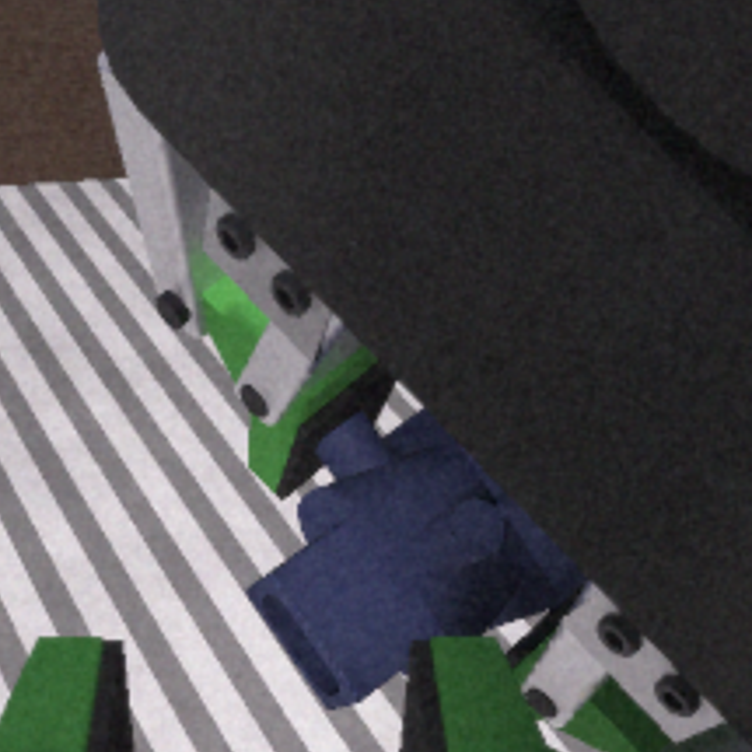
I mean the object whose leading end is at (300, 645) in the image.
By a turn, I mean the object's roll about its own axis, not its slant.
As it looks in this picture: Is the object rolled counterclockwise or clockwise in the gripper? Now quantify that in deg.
13 degrees clockwise
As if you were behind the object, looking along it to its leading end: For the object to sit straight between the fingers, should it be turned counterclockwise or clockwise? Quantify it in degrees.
13 degrees clockwise
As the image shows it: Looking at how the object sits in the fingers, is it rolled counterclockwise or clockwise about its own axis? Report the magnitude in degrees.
13 degrees clockwise
